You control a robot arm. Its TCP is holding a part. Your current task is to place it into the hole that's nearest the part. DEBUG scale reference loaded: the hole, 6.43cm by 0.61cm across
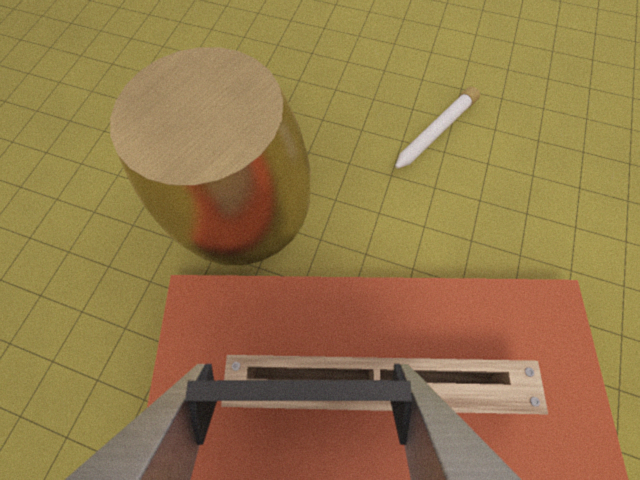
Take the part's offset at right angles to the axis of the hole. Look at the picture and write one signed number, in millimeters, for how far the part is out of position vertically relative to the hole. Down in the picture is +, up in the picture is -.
+5.6 mm
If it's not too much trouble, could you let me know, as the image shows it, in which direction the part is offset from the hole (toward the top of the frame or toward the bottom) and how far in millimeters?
Toward the bottom of the frame, 5.6 mm
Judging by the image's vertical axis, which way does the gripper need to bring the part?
Up
